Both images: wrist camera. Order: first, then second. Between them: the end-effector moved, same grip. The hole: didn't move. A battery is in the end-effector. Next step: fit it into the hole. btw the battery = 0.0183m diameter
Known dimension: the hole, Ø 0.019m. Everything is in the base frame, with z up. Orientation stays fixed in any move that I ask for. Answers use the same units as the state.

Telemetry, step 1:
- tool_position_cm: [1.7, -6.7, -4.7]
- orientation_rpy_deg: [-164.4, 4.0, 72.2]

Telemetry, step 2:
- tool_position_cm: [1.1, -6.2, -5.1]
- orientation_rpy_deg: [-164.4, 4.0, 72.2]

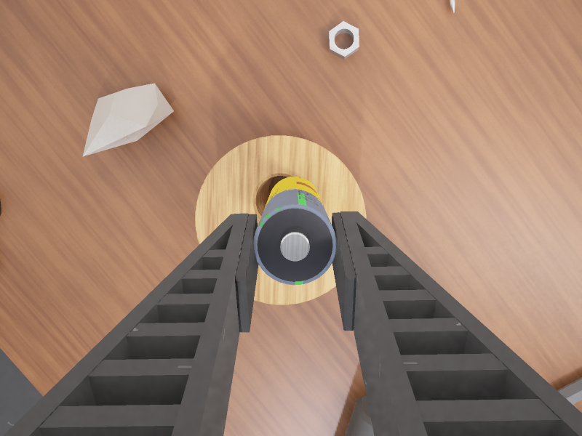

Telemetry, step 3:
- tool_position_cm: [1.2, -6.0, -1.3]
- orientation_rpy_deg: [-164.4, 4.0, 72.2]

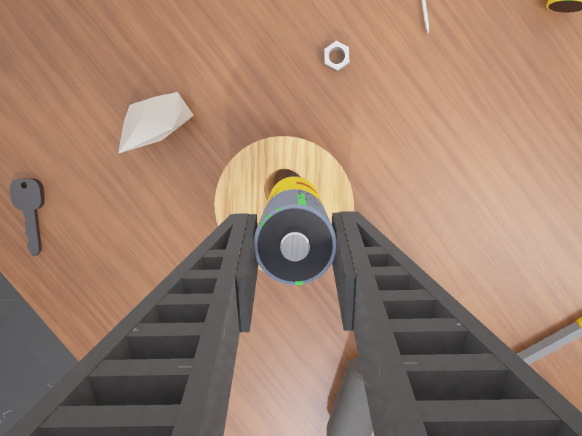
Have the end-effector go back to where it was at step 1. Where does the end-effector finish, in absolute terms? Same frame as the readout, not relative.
[1.7, -6.7, -4.7]
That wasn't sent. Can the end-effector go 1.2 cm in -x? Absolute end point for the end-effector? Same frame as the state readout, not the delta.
[0.0, -6.0, -1.3]
